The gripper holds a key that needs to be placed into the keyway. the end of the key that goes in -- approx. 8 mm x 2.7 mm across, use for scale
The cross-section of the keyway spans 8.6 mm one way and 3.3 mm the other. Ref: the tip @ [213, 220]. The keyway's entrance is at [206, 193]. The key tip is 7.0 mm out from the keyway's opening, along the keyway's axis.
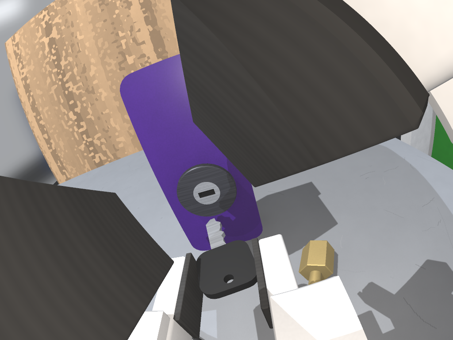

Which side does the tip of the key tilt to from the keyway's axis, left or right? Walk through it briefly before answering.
Tip at [213, 220]
30 mm back along its center line: [224, 261]
If it were straight, that would be at [214, 265]
The difference has a component of 9.6 px right
At about 2.4 px/mm, that's 9.6 / 2.4 = 4.0 mm
Its rear end leans asin(4.0 / 30) = 8° that way, so its tip points left
=> left
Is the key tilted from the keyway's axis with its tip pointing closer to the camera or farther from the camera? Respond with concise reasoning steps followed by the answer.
Tip at [213, 220]
30 mm back along its center line: [224, 261]
If it were straight, that would be at [214, 265]
The difference has a component of 3.2 px closer to the camera
At about 1.45 px/mm, that's 3.2 / 1.45 = 2.2 mm
Its rear end leans asin(2.2 / 30) = 4° that way, so its tip points farther from the camera
=> farther
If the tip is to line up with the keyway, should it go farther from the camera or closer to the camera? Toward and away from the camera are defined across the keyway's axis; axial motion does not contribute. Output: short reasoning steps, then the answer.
Tip at [213, 220], keyway at [206, 193]
Gap along the axis ≈ 7.0 mm
Pushed straight in, it lands at [212, 212]
Its miss has a component of 19.1 px farther from the camera
Scale that way ≈ 1.52 px/mm
Offset = 19.1 / 1.52 = 12.6 mm
=> closer
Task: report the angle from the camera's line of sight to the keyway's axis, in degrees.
33
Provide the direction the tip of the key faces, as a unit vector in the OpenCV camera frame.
[-0.21, -0.38, 0.90]
